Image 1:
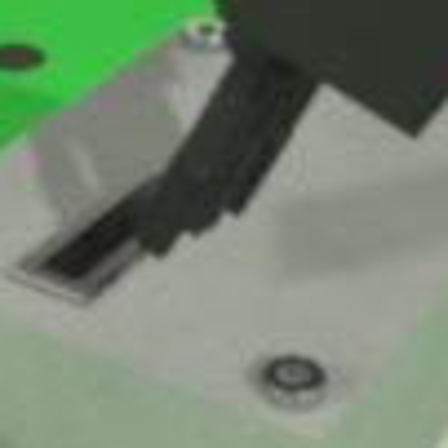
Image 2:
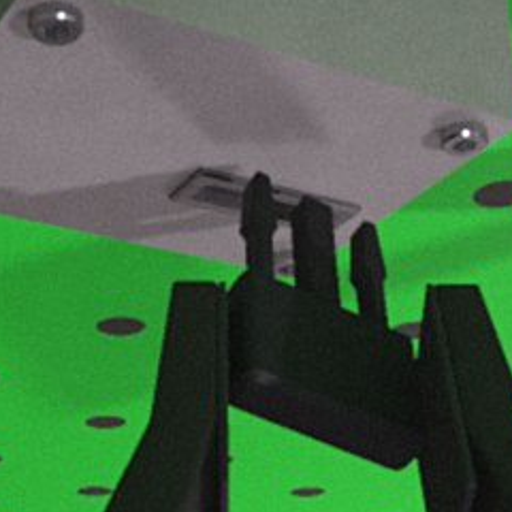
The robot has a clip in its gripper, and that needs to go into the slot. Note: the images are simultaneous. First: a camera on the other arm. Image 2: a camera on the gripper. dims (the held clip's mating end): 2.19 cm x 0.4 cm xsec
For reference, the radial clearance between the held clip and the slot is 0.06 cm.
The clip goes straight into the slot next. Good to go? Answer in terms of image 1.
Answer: Not yet. Tilt the clip's back end 25° to the left, pivoting on its tip. Move the clip 7 mm to the left and 6 mm away from the viewer. Then guide it straight in.

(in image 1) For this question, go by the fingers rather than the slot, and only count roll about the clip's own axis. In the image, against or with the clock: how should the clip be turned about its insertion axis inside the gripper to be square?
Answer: against the clock

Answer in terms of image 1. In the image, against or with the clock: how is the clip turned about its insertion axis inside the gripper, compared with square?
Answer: with the clock
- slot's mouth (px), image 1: (118, 224)
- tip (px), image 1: (188, 223)
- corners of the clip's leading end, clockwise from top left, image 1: (128, 235), (215, 190), (244, 213), (159, 260)
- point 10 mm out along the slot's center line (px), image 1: (120, 143)
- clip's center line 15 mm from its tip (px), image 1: (258, 107)
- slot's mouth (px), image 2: (266, 207)
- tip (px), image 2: (310, 208)
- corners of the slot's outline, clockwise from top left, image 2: (189, 199), (206, 183), (341, 215), (322, 229)
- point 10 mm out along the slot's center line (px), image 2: (269, 269)
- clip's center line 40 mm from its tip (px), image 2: (327, 413)
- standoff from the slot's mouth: 4 mm
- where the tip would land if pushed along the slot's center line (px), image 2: (308, 182)
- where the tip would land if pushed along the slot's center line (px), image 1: (187, 257)

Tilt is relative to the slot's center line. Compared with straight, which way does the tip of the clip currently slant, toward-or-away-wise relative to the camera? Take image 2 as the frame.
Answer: Away from the camera

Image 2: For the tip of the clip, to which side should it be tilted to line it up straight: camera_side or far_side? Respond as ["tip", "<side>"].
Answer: ["tip", "camera_side"]
